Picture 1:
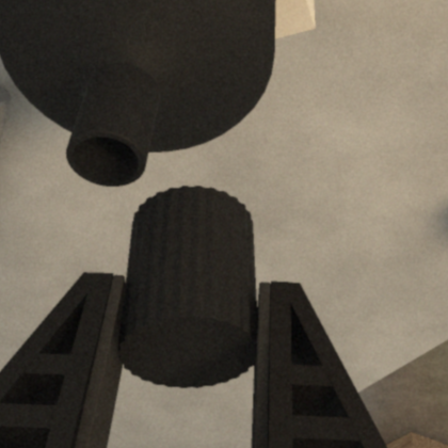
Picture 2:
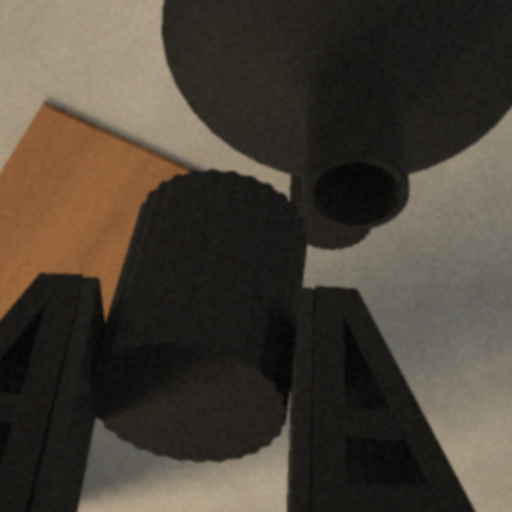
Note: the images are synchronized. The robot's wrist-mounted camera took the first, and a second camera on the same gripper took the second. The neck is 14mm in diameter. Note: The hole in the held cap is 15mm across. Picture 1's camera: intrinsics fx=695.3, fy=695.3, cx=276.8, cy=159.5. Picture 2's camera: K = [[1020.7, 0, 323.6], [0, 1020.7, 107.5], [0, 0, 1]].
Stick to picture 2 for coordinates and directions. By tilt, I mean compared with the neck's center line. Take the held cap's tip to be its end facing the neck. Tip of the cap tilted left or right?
Right
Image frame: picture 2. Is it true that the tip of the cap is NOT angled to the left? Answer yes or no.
yes
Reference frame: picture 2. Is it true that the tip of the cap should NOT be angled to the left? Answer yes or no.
no
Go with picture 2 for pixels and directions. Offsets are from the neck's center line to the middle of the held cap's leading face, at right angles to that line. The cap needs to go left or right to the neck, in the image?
Right
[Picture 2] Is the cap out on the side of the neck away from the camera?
No
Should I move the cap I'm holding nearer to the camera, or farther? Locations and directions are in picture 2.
I should move it farther.
